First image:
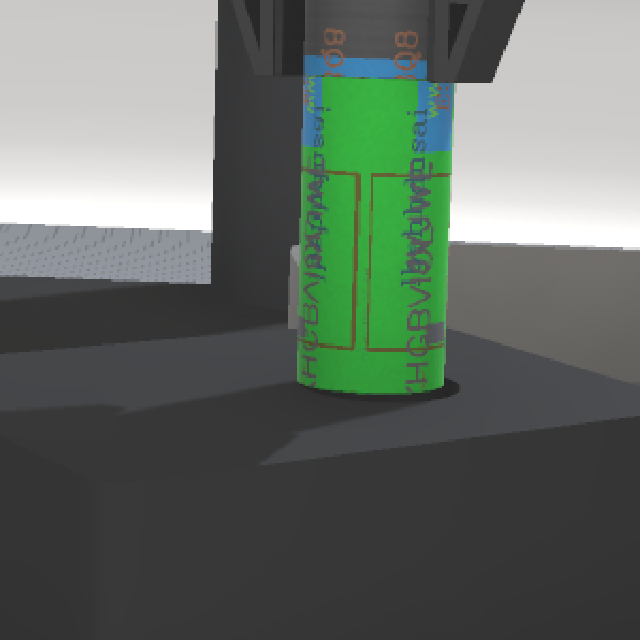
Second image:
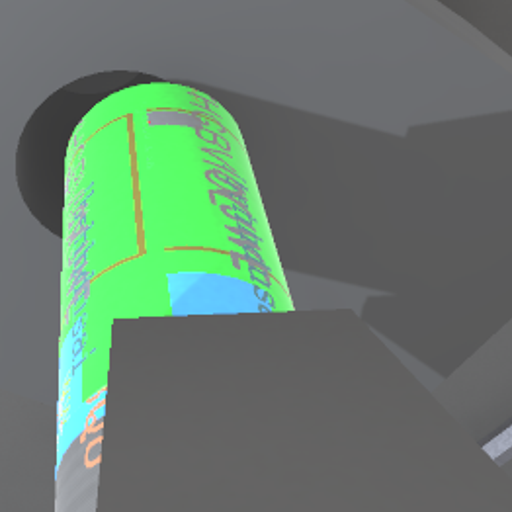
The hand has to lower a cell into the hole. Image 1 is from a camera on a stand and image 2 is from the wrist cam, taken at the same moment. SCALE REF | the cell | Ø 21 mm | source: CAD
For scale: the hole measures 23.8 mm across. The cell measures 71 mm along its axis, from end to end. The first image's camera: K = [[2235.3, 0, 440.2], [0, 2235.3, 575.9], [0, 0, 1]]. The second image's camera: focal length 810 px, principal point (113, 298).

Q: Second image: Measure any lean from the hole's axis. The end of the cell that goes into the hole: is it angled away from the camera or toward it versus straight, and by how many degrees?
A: Toward the camera, 2°

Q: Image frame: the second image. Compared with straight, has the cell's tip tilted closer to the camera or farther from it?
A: Closer to the camera.

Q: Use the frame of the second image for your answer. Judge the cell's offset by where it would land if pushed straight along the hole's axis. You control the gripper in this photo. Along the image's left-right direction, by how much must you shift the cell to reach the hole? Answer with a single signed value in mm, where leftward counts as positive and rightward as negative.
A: +4.5 mm

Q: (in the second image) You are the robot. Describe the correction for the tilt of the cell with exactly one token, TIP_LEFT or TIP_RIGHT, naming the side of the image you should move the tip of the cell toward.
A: TIP_LEFT
